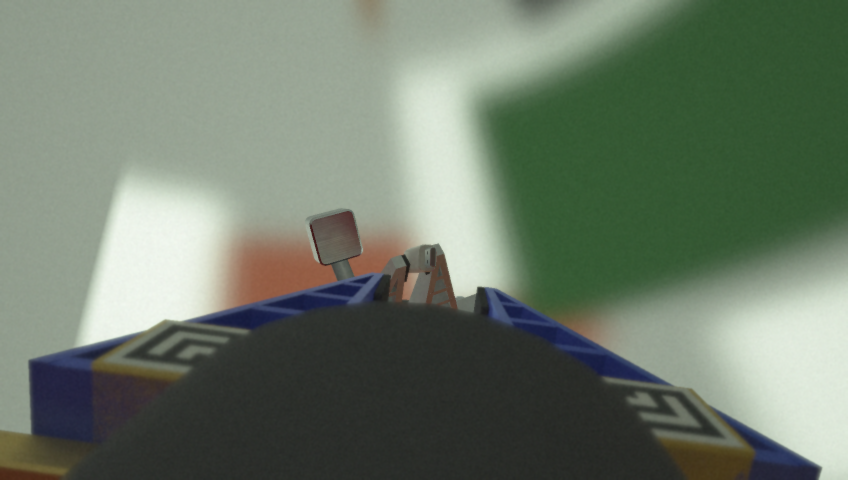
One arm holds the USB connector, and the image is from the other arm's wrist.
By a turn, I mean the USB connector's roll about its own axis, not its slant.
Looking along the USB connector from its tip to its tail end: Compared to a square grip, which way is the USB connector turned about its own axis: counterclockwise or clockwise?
Clockwise
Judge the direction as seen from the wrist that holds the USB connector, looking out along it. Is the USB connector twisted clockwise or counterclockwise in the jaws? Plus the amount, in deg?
Counterclockwise, 19°
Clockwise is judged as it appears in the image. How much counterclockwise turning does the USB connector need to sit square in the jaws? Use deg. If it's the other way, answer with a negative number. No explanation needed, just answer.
19
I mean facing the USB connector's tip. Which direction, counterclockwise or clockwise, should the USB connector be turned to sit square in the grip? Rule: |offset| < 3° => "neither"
Counterclockwise
